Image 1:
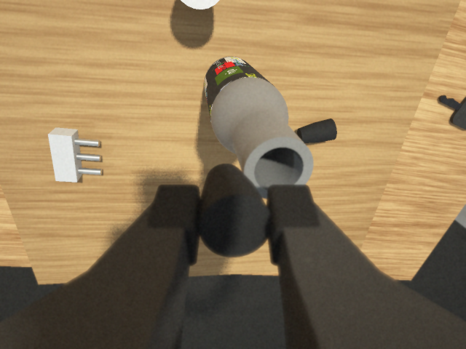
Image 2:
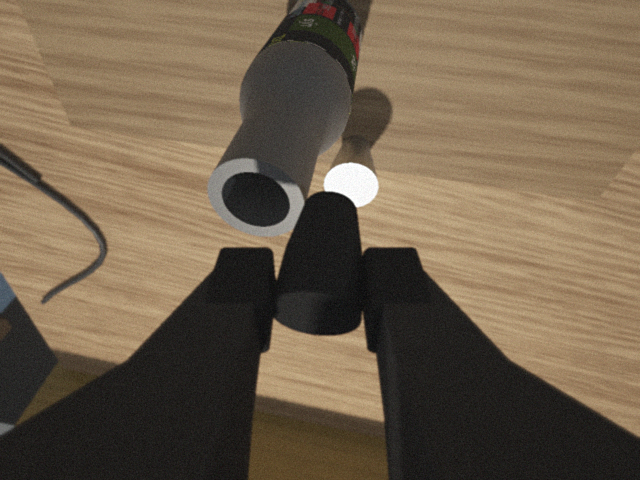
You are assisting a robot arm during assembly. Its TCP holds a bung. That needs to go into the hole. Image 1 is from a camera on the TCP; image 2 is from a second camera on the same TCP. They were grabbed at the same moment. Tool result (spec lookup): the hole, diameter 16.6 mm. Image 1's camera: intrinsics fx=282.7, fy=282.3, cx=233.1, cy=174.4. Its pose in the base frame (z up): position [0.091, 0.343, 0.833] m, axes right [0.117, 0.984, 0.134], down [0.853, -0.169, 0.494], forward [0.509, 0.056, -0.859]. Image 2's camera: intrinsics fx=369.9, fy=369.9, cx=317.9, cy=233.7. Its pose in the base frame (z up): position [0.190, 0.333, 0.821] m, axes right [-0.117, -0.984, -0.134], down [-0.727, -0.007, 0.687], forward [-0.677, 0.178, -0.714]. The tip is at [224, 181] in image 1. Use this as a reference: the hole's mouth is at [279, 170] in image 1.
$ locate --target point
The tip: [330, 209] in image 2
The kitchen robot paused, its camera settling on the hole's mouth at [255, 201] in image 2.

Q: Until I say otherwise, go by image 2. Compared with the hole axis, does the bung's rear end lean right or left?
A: right
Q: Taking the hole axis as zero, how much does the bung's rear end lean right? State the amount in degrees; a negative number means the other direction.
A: 2
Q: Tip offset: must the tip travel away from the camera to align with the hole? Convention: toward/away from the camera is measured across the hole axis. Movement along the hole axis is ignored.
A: yes
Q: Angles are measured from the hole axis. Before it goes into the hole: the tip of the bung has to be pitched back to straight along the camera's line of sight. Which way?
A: Away from the lens
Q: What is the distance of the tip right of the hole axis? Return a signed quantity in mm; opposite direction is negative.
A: 17.1
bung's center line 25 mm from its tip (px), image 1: [235, 224]
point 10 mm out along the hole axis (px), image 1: [288, 186]
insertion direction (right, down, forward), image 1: [-0.13, -0.49, 0.86]
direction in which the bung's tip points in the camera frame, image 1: [-0.13, -0.38, 0.92]
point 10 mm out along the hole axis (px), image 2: [244, 229]
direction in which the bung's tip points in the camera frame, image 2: [0.13, -0.77, 0.62]
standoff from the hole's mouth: 2.4 mm
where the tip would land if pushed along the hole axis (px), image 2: [331, 203]
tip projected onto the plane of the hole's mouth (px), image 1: [224, 177]
